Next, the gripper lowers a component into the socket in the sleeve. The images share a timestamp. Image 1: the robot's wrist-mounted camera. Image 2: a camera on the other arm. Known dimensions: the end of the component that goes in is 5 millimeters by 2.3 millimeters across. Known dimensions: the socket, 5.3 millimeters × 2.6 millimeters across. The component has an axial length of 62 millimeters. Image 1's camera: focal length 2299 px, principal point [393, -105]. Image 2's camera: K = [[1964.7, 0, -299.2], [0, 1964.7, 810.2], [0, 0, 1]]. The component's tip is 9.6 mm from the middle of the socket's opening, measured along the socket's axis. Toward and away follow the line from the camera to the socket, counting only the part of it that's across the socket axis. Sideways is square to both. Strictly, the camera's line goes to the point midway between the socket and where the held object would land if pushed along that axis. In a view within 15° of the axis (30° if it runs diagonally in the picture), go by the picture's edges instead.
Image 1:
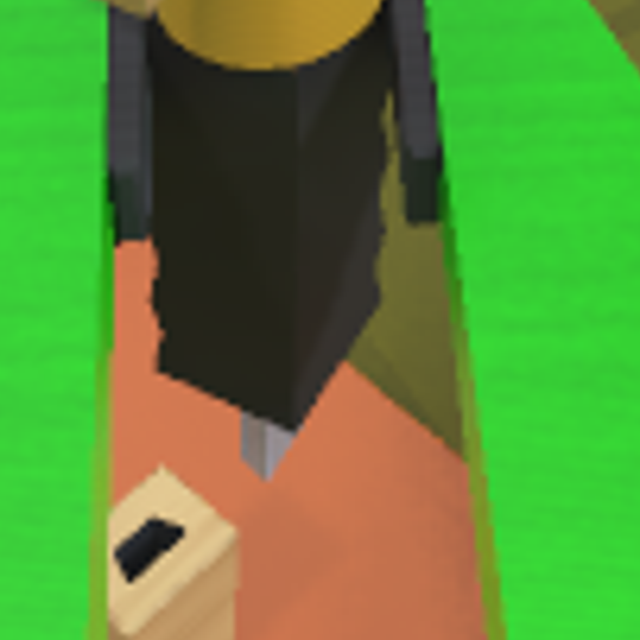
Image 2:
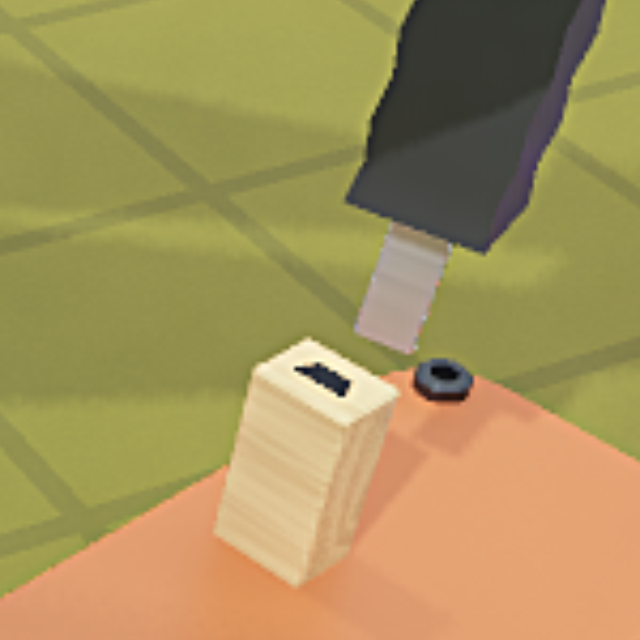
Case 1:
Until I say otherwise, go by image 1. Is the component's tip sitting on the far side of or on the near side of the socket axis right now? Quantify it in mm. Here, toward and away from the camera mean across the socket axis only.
far side, 1.7 mm
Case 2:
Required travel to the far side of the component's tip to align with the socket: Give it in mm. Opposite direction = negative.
-1.7
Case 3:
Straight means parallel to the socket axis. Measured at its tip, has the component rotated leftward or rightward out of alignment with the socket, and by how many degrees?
Rightward, 2°
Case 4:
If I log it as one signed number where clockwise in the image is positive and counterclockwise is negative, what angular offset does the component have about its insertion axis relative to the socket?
-15°
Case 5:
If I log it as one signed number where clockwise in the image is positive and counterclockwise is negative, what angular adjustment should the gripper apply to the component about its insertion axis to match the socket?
15°
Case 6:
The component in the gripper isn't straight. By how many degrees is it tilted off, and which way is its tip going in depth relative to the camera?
4°, tip toward the camera
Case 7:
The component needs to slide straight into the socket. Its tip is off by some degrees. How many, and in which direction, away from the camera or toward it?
4 degrees, toward the camera.
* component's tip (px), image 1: [269, 446]
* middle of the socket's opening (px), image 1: [146, 545]
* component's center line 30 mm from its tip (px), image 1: [269, 133]
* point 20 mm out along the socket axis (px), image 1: [142, 381]
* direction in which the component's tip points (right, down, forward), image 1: [-0.04, 0.74, 0.68]
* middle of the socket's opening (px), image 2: [326, 377]
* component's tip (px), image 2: [386, 337]
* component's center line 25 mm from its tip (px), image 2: [498, 33]
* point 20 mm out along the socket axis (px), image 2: [386, 165]
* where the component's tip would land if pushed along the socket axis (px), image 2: [357, 435]
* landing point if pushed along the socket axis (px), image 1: [265, 521]
